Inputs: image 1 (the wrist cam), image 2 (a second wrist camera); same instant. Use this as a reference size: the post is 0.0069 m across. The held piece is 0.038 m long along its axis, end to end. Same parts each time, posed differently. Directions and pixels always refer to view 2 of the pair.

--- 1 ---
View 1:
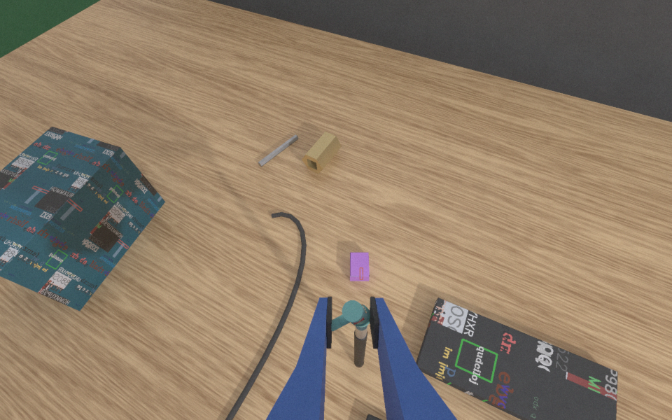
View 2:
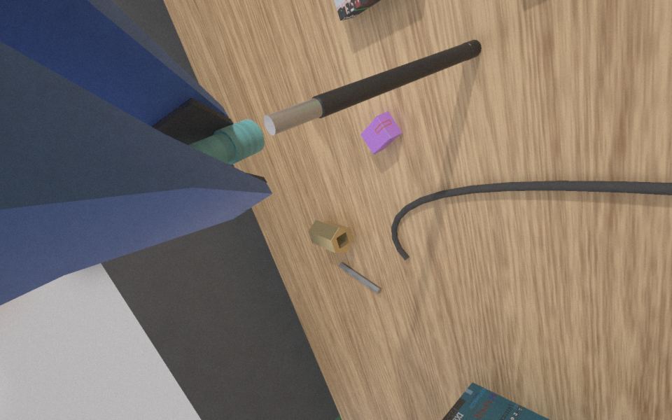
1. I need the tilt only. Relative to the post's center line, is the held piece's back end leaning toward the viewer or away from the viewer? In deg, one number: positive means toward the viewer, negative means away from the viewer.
+14
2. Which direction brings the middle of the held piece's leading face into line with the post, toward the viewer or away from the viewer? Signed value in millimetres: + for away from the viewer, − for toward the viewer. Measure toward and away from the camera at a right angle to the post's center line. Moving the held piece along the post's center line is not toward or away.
-2.4
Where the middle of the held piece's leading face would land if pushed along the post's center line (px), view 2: [268, 129]
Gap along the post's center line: 5.8 mm

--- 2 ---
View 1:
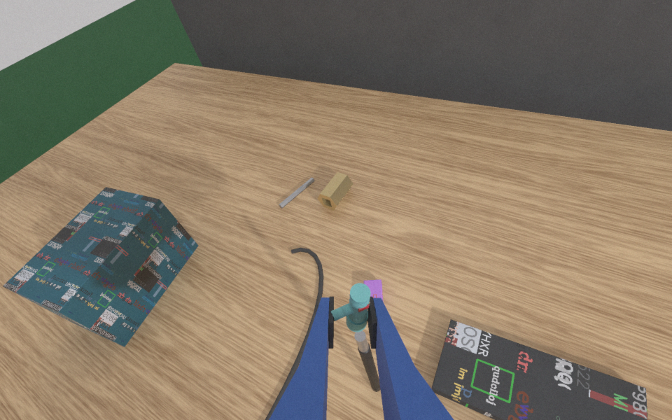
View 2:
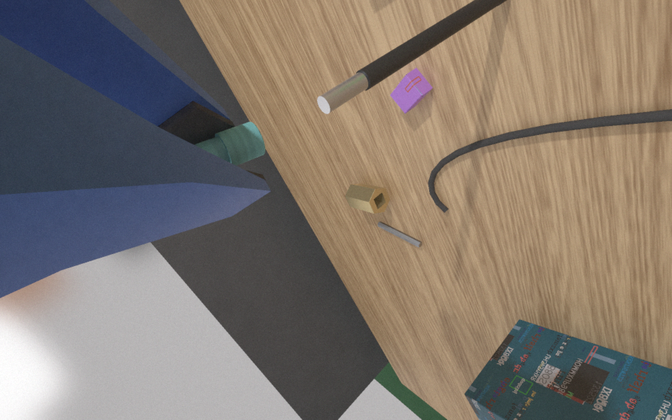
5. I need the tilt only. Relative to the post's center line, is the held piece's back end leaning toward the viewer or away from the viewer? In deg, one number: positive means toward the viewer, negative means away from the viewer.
0
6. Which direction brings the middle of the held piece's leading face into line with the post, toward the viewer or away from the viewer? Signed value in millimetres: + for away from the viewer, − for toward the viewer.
+2.5
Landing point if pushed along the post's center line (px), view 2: [323, 97]
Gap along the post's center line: 28.9 mm

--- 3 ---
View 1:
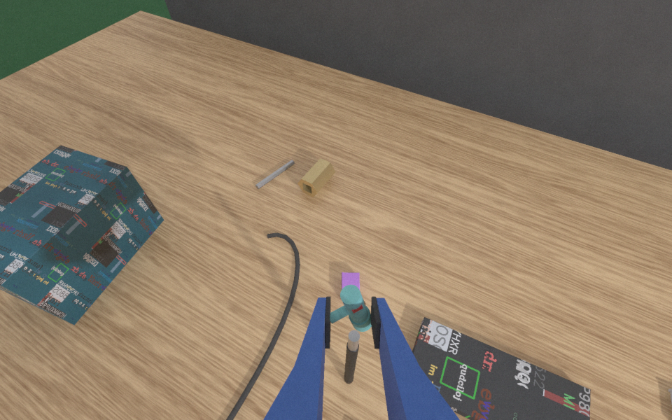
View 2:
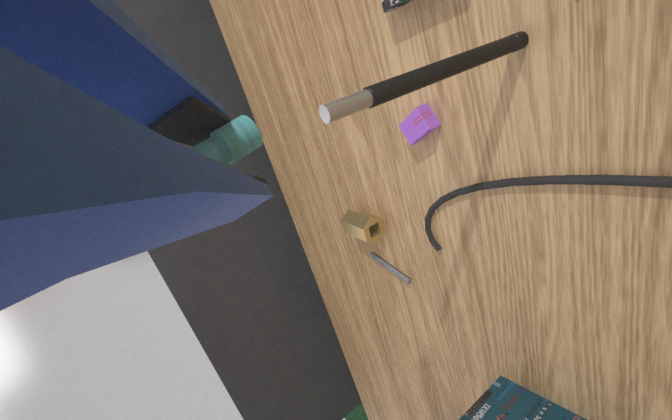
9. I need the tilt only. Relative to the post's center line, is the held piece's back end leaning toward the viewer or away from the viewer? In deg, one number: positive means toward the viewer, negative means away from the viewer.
+6
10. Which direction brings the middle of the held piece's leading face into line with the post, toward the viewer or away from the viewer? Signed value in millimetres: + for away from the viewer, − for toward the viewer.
-0.9
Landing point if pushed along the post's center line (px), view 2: [320, 105]
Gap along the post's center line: 26.8 mm

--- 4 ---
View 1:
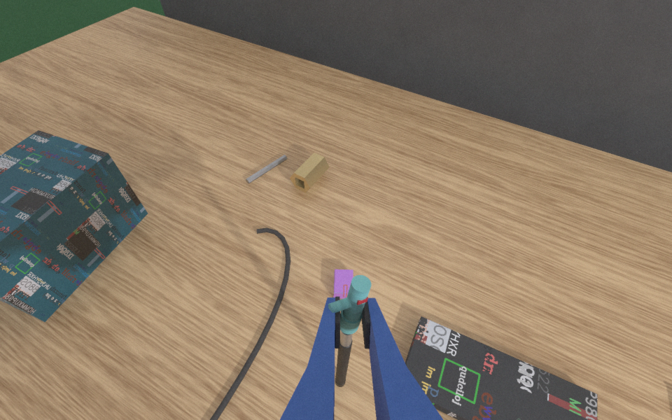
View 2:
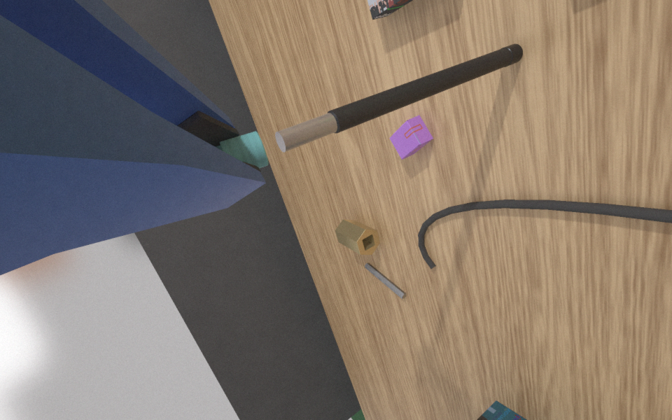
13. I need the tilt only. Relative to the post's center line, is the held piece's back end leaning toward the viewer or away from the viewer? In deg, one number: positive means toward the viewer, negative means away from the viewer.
-10
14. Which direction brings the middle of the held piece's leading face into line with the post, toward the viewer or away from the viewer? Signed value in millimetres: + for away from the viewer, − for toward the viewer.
-0.1
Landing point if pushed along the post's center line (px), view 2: [280, 141]
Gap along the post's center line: 6.3 mm

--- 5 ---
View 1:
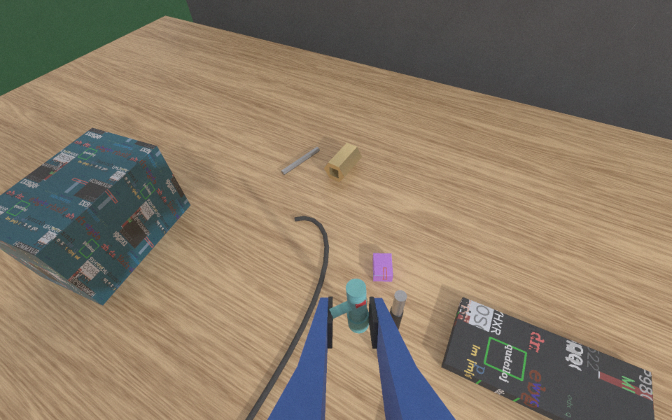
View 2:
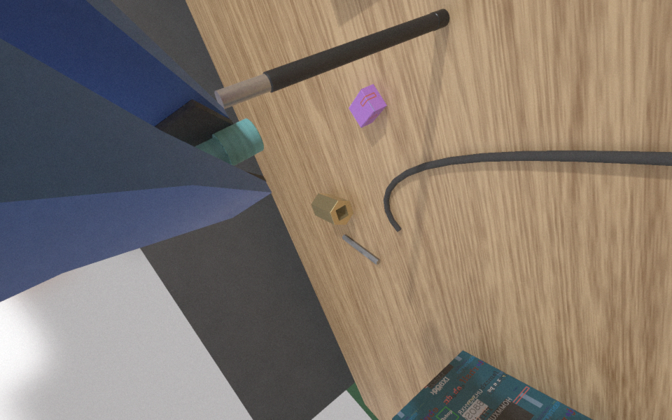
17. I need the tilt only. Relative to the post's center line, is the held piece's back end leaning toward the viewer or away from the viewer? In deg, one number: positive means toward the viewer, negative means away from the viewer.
-1
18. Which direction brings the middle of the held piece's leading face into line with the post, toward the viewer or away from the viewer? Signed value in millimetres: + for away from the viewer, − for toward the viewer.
+24.9
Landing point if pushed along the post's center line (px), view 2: [256, 133]
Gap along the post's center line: 0.5 mm

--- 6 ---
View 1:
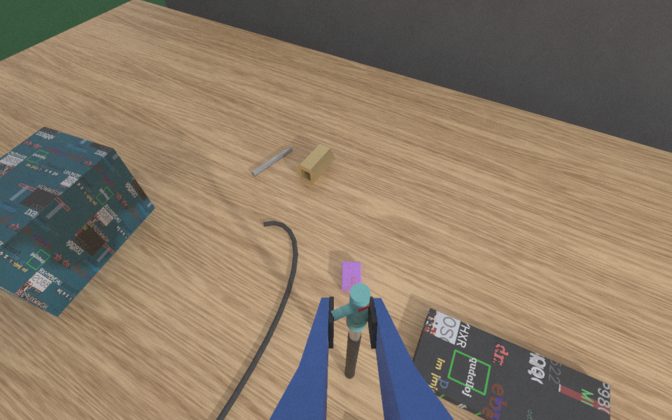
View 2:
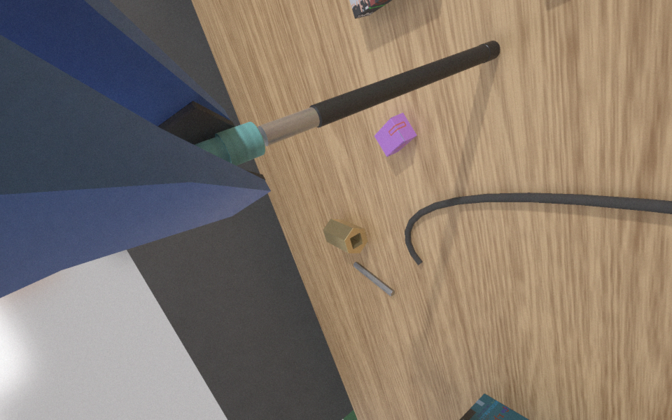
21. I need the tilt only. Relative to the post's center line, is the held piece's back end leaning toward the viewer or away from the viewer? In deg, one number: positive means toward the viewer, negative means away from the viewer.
0
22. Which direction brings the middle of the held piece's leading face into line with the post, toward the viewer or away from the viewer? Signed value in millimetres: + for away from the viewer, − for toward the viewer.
0.0
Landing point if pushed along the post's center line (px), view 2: [262, 136]
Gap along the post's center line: 2.1 mm
